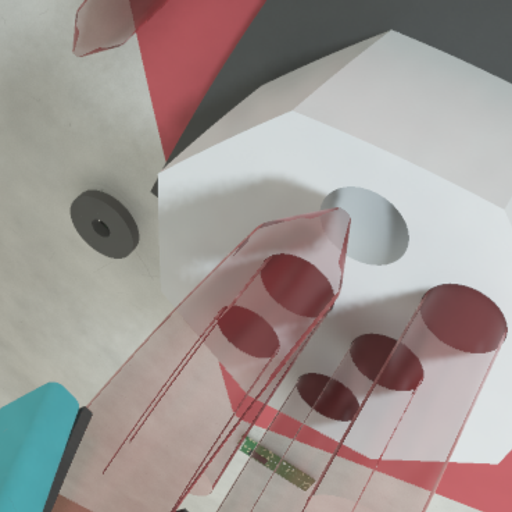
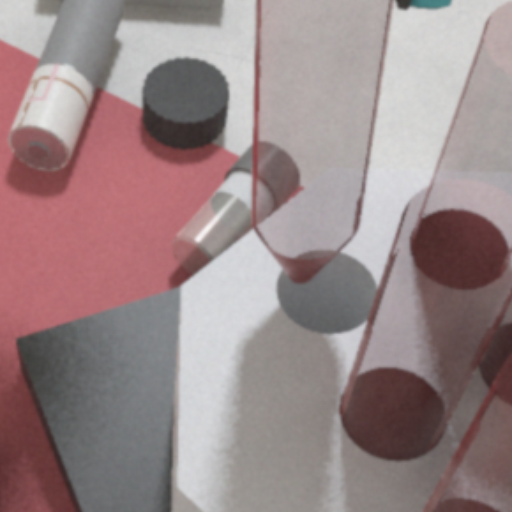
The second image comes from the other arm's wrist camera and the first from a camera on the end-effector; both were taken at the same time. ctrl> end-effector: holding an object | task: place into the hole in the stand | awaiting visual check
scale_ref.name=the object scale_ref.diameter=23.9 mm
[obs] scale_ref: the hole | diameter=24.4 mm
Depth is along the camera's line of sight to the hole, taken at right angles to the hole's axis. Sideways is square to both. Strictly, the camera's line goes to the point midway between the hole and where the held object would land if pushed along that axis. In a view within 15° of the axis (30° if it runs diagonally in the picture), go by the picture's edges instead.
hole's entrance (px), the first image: (363, 227)
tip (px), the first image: (339, 218)
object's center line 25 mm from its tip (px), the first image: (285, 275)
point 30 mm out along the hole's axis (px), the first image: (306, 303)
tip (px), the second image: (300, 273)
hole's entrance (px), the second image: (327, 291)
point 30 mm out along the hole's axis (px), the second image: (347, 211)
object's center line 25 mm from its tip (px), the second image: (306, 204)
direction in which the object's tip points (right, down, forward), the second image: [0.07, 0.46, 0.89]
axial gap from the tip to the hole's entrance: 6.2 mm
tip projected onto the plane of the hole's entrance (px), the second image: (297, 288)
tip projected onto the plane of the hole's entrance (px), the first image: (351, 204)

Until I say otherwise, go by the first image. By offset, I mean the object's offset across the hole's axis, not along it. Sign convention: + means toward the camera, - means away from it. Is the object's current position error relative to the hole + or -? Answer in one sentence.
The error is +.

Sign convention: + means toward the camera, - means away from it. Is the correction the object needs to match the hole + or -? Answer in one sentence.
The correction is -.

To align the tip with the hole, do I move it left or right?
right

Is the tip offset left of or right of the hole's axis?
left

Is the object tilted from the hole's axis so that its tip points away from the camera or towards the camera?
away

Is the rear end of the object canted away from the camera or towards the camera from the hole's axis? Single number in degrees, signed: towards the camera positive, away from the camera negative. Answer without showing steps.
3

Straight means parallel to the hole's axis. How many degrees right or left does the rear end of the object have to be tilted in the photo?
3° right.

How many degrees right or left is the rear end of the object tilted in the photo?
3° left.

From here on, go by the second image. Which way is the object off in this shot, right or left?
It's off to the left.

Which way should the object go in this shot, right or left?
It should go right.
